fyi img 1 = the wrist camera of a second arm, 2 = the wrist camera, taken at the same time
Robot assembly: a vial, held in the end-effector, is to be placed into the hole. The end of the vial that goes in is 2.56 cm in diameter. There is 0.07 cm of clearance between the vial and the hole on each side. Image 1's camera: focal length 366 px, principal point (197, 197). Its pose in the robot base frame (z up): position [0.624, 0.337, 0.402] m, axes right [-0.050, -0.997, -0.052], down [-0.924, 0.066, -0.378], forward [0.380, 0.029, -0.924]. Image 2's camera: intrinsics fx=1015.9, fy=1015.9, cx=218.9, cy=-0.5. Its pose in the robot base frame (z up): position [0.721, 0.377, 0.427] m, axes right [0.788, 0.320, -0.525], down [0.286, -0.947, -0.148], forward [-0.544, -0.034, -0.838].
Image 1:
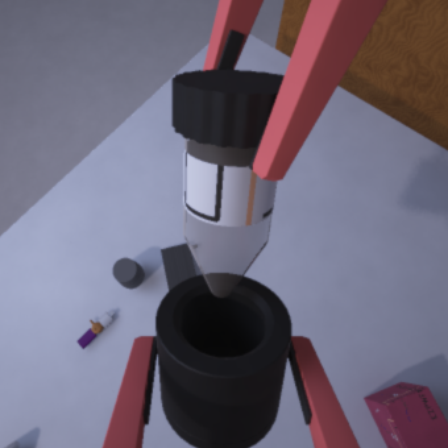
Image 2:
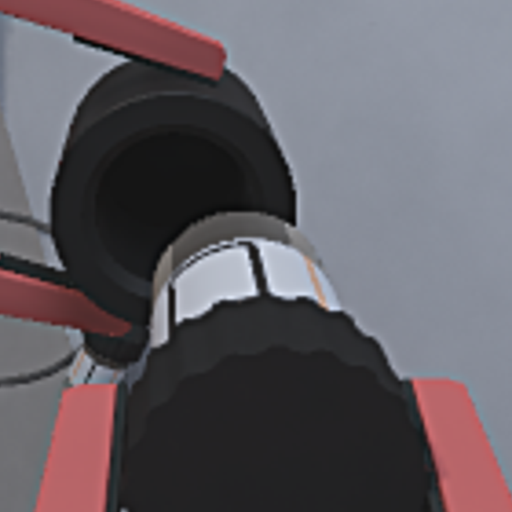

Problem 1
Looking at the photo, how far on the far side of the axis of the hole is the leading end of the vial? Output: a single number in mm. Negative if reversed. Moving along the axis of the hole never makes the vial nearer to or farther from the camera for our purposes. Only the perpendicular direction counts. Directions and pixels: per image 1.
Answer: +9.4

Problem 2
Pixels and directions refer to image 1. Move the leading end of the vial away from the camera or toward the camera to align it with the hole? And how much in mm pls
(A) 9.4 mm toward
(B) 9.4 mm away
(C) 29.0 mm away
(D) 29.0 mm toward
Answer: A

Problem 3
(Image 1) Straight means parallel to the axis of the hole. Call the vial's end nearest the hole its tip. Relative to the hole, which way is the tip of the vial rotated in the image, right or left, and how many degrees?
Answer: Left, 2 degrees
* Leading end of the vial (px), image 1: (221, 290)
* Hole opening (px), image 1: (223, 316)
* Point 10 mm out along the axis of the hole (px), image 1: (224, 291)
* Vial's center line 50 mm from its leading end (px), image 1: (232, 146)
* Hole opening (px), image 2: (173, 213)
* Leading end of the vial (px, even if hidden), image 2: (227, 232)
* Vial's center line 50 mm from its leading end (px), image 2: (260, 398)
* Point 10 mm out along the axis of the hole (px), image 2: (175, 235)
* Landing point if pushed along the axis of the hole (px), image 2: (227, 229)
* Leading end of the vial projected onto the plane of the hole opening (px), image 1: (220, 294)

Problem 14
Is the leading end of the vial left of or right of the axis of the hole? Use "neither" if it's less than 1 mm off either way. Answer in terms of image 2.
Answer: Right

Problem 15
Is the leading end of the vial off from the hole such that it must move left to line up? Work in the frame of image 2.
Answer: Yes

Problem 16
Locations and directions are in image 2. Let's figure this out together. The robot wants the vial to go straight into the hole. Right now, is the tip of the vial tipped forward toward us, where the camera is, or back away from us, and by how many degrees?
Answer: Forward toward us, 2 degrees.

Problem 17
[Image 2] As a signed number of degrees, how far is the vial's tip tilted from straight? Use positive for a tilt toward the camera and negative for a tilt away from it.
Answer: +2°
